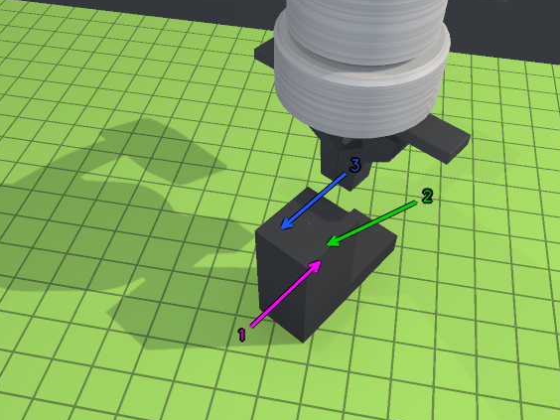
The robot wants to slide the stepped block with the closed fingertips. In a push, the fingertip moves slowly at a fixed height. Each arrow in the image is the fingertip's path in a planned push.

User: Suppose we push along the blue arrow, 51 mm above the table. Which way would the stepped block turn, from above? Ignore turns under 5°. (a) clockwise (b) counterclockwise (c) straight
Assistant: b
